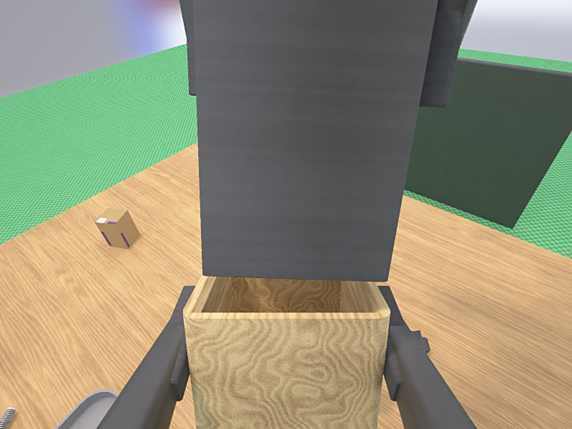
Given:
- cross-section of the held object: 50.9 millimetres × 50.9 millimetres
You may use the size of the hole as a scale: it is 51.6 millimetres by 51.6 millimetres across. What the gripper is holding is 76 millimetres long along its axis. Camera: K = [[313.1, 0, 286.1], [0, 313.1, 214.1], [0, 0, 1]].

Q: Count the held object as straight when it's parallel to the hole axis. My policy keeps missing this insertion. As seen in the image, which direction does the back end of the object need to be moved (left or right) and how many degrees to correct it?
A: Left, 3 degrees

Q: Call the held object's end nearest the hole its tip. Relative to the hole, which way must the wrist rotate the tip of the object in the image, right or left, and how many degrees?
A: Right, 3 degrees

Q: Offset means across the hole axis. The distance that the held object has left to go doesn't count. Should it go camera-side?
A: No.

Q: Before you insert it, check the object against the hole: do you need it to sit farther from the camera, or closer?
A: Farther

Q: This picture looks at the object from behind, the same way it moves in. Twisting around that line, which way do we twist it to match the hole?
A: Clockwise.

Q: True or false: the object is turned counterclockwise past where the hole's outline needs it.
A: True

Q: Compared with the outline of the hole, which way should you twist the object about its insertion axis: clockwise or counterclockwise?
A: Twist it clockwise.

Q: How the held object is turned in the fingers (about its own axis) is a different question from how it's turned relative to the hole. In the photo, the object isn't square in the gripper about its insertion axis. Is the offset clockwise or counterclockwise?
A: Counterclockwise

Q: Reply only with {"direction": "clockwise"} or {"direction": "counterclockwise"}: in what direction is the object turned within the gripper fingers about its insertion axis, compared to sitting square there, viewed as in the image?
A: {"direction": "counterclockwise"}

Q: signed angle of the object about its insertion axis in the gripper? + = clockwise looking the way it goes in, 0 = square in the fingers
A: -27°

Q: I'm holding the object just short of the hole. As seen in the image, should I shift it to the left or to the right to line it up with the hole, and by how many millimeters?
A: To the left, 2 mm

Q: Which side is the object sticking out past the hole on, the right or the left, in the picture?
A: right
